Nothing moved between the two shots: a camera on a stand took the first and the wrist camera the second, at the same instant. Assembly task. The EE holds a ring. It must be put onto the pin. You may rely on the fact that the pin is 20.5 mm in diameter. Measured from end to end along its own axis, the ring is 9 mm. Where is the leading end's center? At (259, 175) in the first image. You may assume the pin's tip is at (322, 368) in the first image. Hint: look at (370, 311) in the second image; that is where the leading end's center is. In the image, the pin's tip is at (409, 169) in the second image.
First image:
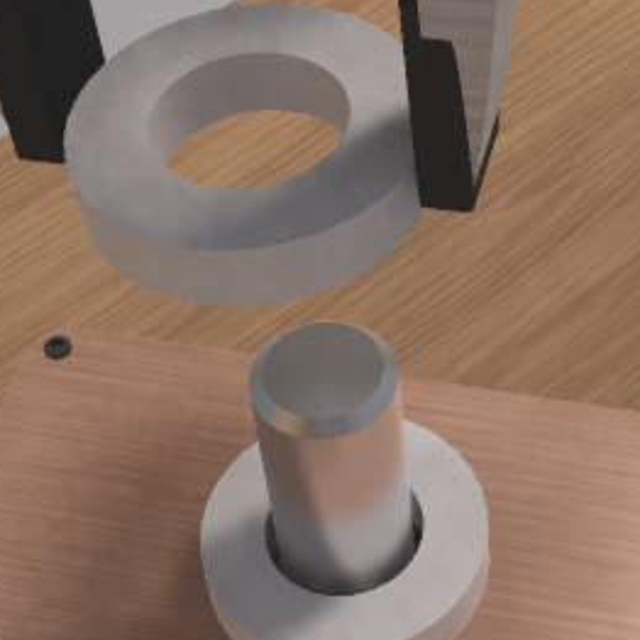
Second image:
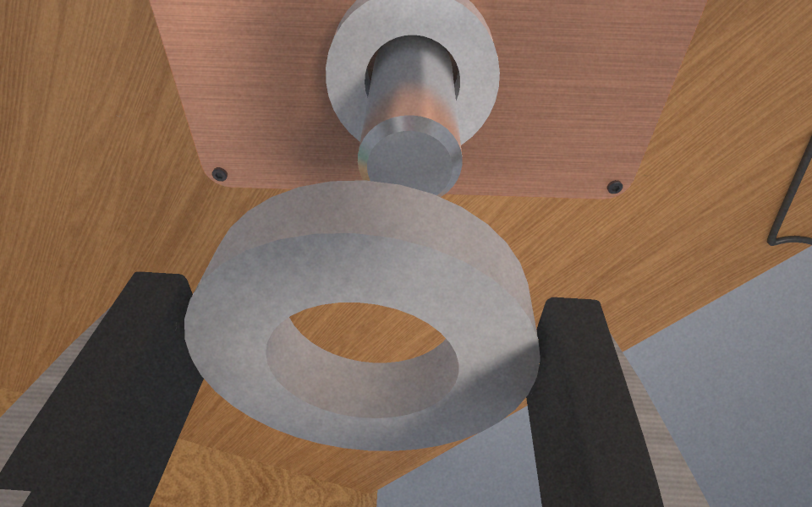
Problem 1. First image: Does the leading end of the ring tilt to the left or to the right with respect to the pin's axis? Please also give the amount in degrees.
right, 1 deg

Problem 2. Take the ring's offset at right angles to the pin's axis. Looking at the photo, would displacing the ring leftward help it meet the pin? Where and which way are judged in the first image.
No

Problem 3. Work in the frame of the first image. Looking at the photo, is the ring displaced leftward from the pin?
Yes

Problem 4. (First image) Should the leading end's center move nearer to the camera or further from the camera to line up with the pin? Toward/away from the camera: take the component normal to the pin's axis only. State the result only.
nearer

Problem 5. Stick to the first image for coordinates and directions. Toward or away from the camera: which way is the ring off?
Away from the camera

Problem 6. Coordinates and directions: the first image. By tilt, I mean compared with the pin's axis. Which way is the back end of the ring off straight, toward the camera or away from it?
Away from the camera, by 2°.

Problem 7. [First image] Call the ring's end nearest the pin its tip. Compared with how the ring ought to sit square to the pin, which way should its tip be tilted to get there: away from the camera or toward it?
Away from the camera
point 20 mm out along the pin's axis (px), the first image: (309, 270)
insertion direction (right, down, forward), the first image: [0.01, 0.68, 0.73]
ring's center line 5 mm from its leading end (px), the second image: (366, 339)
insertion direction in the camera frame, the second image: [0.02, -0.69, 0.72]
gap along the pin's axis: 36.1 mm
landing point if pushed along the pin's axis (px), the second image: (385, 167)
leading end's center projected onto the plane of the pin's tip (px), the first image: (289, 362)
